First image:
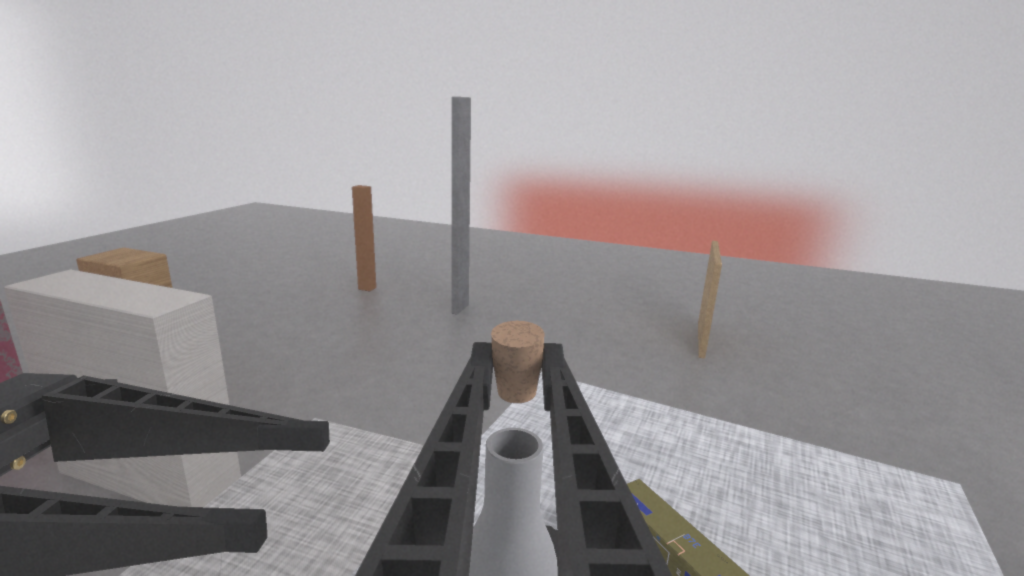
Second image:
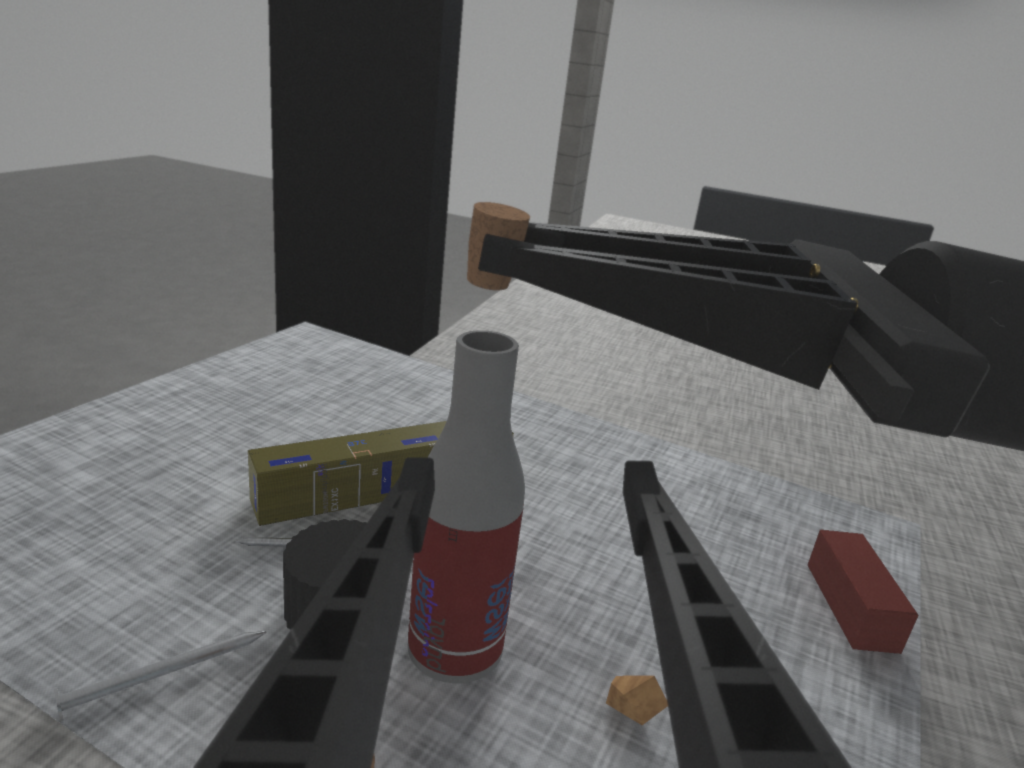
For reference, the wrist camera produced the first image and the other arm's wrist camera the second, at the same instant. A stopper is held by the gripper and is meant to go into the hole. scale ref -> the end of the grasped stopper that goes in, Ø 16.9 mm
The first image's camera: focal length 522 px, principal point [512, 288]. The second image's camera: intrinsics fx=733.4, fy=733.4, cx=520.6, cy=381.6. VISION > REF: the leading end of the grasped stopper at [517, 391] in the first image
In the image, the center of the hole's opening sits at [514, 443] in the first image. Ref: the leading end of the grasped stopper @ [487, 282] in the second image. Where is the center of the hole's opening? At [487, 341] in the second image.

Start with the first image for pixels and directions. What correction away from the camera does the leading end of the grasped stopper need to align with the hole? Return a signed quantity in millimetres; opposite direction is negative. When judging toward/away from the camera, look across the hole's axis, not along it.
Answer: -2
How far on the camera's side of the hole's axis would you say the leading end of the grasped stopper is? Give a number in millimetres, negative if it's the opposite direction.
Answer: -2
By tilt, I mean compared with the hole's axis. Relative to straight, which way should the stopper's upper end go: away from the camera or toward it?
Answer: Its upper end should go away from the camera.
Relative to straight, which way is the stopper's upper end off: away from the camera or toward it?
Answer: Its upper end is off toward the camera.
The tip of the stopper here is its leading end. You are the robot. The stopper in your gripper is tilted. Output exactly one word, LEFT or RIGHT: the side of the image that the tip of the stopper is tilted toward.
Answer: RIGHT
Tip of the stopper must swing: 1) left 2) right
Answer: 1
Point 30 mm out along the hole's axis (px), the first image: [518, 371]
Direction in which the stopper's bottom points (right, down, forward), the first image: [-0.01, 0.91, 0.42]
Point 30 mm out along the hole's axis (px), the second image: [497, 255]
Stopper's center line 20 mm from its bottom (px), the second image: [499, 222]
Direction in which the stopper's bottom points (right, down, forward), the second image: [-0.21, 0.87, 0.44]
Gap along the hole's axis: 21 mm
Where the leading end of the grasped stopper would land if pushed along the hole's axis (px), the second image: [481, 340]
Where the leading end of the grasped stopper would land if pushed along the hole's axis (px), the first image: [514, 440]
